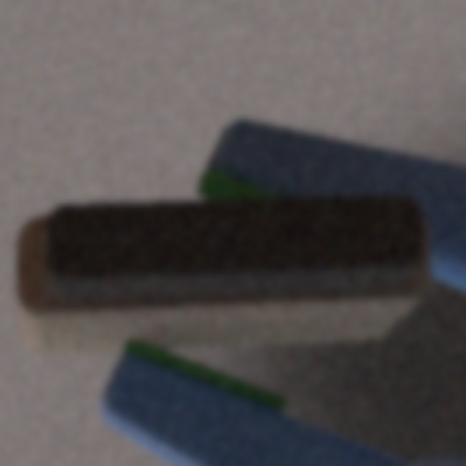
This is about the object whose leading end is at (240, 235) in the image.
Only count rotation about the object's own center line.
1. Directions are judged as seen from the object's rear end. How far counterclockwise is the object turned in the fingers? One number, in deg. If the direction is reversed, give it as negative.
-24.9
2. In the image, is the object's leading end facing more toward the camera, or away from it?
toward
